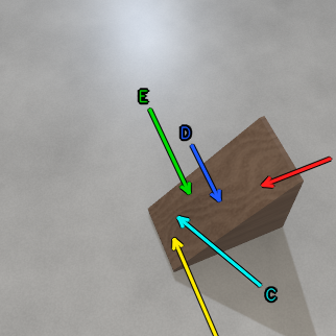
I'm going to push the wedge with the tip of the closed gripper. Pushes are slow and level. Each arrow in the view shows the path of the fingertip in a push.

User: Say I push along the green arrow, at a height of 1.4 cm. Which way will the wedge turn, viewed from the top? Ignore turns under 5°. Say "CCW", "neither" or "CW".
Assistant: CCW

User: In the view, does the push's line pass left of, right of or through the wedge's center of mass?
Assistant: Left of it

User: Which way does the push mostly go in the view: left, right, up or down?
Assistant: down

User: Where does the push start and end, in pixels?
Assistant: From (150, 109) to (188, 192)
